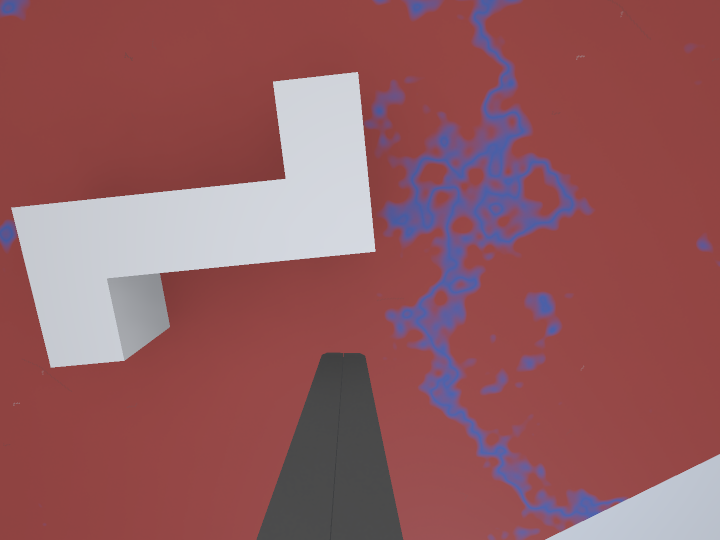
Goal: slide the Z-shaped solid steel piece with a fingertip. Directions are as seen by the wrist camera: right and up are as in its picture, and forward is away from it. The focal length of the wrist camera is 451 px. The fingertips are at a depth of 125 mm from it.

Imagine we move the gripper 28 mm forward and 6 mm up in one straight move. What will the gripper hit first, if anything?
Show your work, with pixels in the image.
Path of the gripper's tip: (343, 359) to (348, 327)
Height above the table: 24 mm to -4 mm
After 24 mm, a finger hits the table at (361, 338).
Answer: The table
